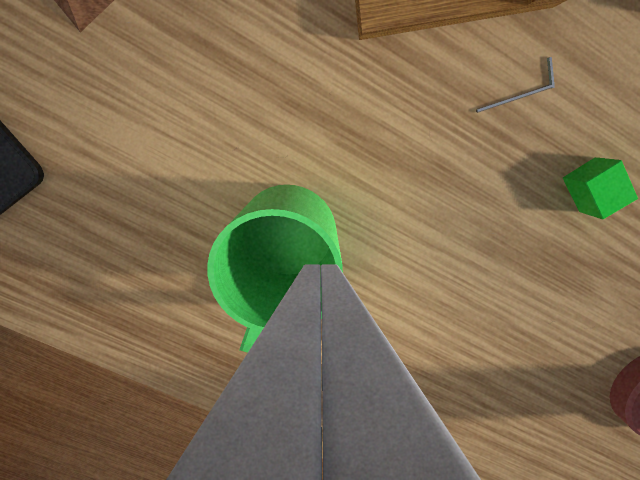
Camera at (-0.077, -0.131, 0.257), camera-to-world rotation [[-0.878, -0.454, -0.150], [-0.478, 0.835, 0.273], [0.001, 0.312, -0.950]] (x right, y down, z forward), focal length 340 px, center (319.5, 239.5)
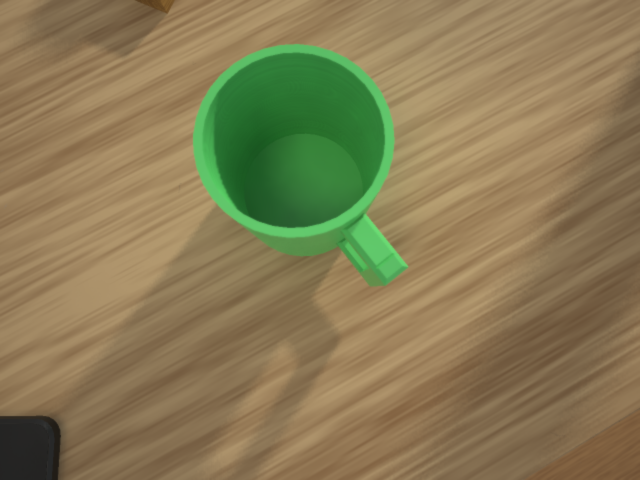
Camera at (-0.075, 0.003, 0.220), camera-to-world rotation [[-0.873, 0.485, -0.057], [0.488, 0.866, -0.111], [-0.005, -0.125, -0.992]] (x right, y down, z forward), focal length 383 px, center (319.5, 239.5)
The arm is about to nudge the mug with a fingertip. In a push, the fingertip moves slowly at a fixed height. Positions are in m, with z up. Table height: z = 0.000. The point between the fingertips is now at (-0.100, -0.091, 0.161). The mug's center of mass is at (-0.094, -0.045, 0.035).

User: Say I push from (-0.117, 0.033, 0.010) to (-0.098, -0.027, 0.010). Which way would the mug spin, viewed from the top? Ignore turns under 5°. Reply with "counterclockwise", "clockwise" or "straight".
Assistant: straight
